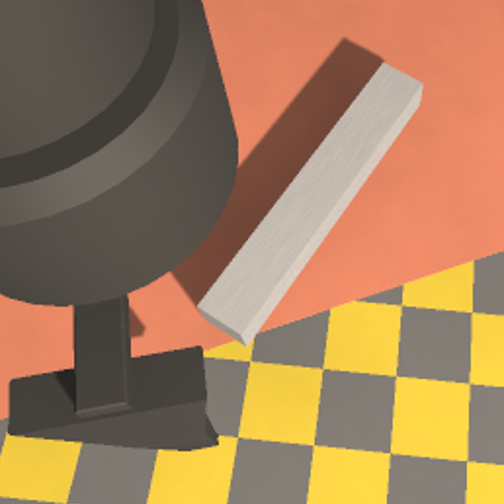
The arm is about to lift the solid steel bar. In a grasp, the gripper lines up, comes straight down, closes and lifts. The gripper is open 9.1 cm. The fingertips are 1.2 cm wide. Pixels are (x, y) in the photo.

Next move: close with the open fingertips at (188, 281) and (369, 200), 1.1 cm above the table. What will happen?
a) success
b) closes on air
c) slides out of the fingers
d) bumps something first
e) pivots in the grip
e
